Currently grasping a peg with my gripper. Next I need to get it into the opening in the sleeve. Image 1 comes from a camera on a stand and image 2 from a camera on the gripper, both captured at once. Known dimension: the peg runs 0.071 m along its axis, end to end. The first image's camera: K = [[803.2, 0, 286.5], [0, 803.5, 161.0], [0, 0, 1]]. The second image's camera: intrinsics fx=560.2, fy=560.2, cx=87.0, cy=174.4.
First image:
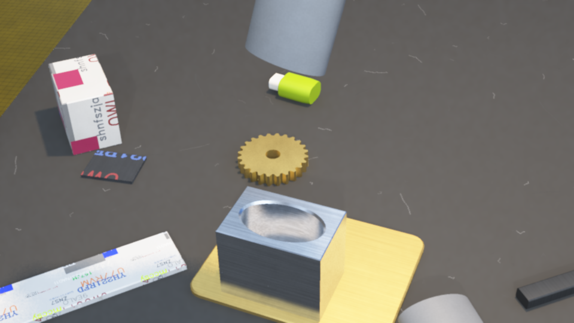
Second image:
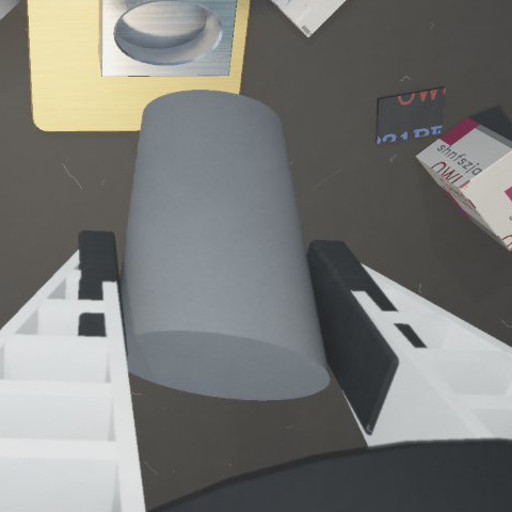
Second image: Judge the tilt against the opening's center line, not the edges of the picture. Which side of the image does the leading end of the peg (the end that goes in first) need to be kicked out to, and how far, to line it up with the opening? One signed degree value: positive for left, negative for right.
9°
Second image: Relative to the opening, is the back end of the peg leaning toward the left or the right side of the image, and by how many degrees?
Toward the left side, 9 degrees
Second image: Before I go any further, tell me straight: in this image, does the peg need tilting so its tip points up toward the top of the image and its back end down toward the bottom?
No
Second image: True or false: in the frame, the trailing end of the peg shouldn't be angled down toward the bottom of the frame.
True
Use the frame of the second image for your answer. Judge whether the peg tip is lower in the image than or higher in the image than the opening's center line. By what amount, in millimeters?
lower, 6.3 mm
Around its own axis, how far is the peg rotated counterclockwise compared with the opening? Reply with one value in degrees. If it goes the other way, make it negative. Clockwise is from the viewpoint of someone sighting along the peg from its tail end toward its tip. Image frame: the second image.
-3
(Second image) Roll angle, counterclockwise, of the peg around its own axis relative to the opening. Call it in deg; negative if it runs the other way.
-3
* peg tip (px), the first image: (284, 59)
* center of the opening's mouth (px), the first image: (281, 220)
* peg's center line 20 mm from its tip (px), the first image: (296, 13)
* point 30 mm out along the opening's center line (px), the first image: (280, 170)
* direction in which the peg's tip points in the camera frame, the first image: [-0.24, 0.86, 0.45]
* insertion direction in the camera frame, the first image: [0.02, 0.79, 0.62]
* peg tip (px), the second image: (211, 121)
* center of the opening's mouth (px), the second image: (168, 32)
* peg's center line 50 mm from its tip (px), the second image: (215, 270)
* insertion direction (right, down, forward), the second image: [-0.01, -0.43, 0.90]
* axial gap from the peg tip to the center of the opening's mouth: 83.4 mm
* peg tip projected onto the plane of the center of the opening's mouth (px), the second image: (166, 49)
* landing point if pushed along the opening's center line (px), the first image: (287, 212)
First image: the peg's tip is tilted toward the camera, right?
yes
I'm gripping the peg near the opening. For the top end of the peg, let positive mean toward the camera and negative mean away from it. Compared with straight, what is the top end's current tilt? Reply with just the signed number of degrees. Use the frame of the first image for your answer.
-10
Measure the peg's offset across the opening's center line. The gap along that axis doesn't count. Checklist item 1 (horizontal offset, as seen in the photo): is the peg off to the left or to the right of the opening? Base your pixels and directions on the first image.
Right
